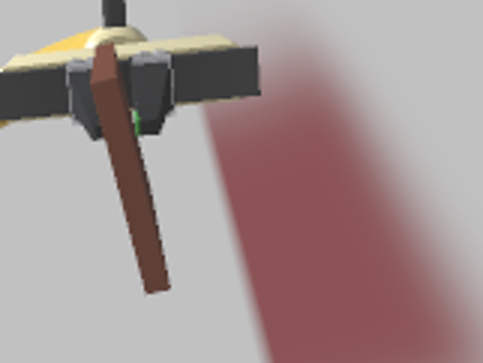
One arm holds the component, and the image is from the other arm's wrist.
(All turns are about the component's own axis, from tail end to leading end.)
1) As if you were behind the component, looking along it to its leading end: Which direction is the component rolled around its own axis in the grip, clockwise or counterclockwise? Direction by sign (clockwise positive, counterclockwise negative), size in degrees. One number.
9
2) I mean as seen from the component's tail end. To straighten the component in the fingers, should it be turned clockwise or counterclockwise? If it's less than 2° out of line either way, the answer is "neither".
counterclockwise
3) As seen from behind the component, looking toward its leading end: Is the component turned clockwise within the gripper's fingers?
yes
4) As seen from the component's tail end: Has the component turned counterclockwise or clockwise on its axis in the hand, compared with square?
clockwise
